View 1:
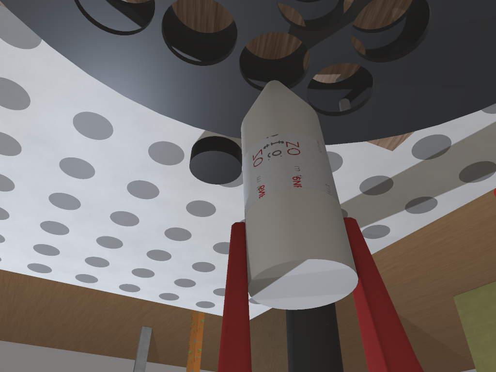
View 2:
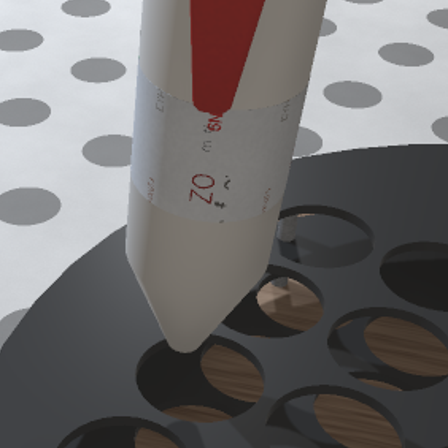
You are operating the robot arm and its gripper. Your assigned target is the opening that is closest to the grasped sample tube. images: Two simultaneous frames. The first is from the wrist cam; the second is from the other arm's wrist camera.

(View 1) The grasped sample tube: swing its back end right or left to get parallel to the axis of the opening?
Left

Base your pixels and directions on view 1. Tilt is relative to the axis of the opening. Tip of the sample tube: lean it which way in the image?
Right

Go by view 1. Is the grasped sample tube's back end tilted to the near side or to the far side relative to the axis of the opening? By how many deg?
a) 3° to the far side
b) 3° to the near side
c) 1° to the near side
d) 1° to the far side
b

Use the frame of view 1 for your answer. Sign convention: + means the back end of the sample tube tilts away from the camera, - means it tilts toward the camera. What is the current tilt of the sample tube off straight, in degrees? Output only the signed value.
-3

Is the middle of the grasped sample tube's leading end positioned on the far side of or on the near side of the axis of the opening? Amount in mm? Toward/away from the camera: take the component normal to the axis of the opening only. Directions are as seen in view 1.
Far side, 3.8 mm

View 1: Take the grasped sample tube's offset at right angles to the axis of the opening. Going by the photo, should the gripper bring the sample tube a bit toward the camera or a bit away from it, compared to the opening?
A bit toward the camera, 3.8 mm.
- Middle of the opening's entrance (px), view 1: [274, 64]
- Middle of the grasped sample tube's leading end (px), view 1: [274, 87]
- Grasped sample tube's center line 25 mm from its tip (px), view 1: [280, 131]
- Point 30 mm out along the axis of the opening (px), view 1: [276, 118]
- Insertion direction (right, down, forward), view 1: [0.02, -0.80, 0.60]
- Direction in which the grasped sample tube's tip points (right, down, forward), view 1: [-0.04, -0.76, 0.65]
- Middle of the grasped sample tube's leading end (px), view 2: [183, 341]
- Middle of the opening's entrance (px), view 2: [200, 375]
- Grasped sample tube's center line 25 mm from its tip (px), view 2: [197, 245]
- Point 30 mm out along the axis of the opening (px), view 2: [209, 259]
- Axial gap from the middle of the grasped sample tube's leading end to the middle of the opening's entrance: 9.0 mm
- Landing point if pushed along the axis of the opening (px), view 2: [181, 373]
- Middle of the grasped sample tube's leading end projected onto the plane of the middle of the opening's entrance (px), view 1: [273, 72]
